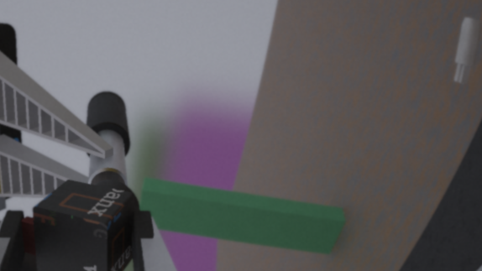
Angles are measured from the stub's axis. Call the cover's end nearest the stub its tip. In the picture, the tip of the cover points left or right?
right
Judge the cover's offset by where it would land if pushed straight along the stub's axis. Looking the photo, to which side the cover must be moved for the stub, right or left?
Left
